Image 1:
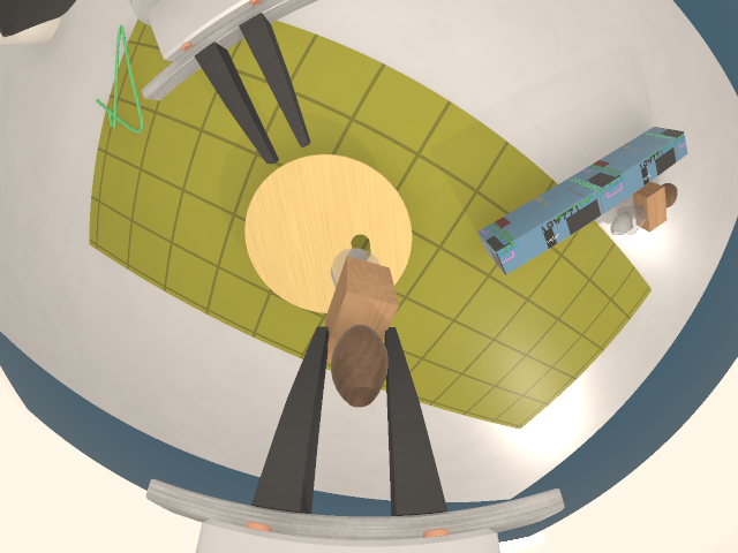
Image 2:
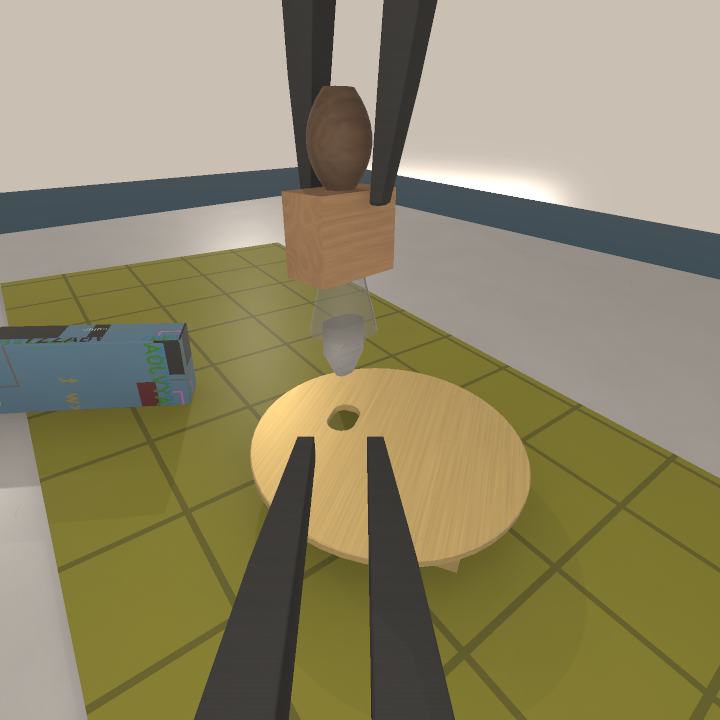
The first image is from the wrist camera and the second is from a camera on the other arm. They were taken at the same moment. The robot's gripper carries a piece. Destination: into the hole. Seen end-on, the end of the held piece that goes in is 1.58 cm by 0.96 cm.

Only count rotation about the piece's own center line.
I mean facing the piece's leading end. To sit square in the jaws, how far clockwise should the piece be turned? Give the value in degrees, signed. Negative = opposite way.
+19
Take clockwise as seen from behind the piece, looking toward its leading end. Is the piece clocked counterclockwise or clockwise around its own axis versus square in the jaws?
clockwise
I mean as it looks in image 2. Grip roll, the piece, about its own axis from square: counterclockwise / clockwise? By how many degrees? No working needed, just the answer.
clockwise, 19°
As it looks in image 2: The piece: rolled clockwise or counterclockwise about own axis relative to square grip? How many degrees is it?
clockwise, 19°
